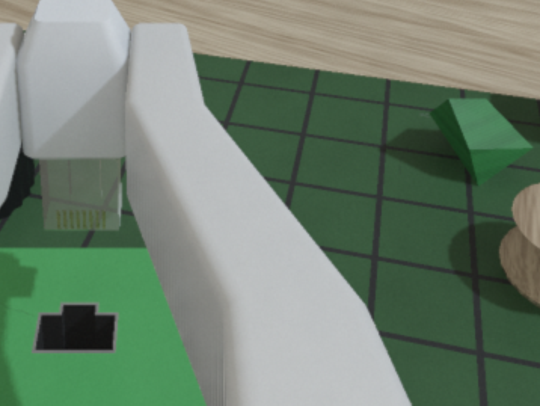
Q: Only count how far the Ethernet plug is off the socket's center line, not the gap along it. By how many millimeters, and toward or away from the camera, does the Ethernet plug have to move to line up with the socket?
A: 7.0 mm toward the camera.
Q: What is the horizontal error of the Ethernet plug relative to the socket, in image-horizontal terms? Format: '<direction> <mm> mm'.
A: right 2.2 mm
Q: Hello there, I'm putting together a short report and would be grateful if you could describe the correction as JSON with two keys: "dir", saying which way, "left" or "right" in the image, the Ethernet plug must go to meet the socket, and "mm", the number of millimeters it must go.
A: {"dir": "left", "mm": 2.2}
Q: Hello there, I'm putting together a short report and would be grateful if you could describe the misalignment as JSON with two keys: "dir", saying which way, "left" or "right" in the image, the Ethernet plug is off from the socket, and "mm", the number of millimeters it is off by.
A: {"dir": "right", "mm": 2.2}
